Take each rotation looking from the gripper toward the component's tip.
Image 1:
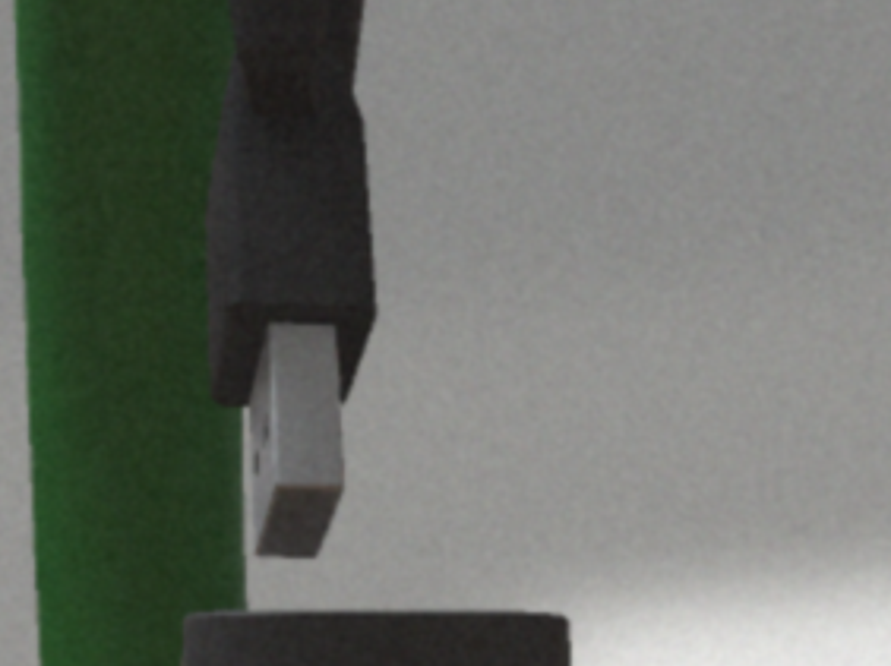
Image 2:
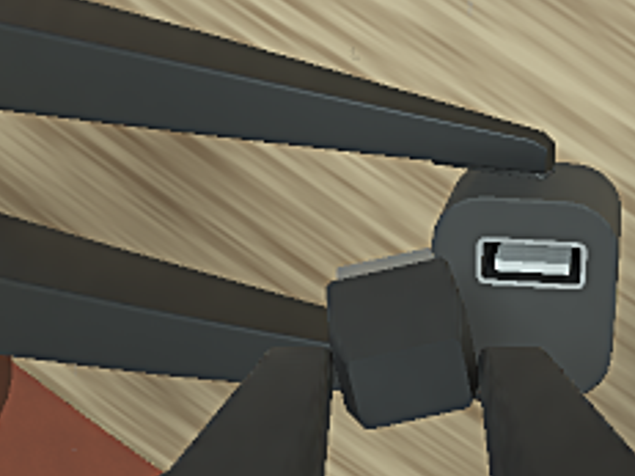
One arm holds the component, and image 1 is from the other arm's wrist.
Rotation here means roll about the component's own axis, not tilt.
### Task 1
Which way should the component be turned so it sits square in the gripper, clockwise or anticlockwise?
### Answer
Clockwise
